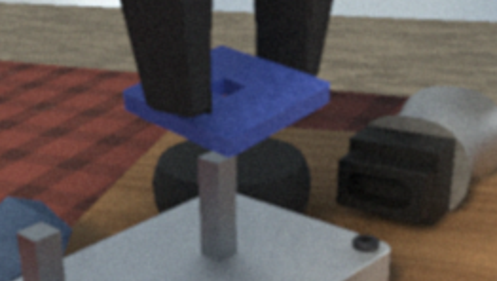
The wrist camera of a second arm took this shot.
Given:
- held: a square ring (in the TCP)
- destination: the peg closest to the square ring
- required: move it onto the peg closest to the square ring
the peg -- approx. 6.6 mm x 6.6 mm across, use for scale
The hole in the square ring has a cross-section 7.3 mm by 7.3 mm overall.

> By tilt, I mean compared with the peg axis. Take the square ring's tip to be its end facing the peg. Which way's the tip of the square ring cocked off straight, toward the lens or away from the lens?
Away
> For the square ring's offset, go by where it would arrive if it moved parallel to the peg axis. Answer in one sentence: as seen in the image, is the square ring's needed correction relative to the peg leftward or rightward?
Its needed correction is leftward.
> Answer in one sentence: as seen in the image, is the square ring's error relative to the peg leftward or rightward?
Its error is rightward.
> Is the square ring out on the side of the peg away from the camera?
No
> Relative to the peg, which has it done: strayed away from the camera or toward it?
toward
